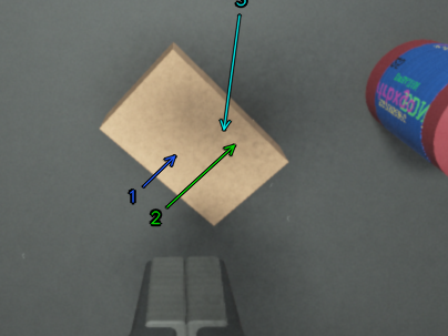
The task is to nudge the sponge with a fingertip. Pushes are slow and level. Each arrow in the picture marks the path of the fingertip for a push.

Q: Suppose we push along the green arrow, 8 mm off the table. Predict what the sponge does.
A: It slides, and turns counterclockwise by about 45° (seen from above).
